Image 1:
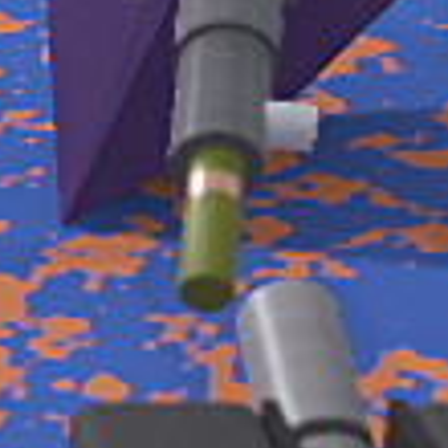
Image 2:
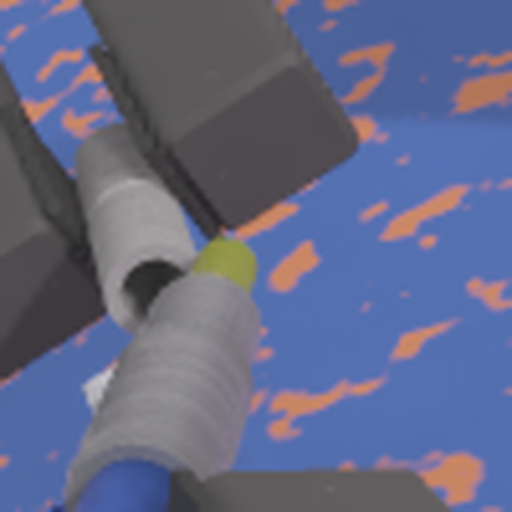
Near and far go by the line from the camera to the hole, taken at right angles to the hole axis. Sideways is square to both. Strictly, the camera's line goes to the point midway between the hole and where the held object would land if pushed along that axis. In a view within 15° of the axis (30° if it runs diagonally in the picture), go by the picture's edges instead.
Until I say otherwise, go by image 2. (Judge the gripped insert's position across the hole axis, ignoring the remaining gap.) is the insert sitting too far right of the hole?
yes
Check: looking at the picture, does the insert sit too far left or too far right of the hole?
Too far right
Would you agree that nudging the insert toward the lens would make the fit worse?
Yes
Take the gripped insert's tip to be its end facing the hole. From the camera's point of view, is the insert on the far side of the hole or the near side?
The near side
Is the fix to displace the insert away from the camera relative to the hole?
Yes
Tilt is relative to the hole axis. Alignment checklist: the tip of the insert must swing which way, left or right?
left
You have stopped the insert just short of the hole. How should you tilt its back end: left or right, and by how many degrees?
Right, 12°
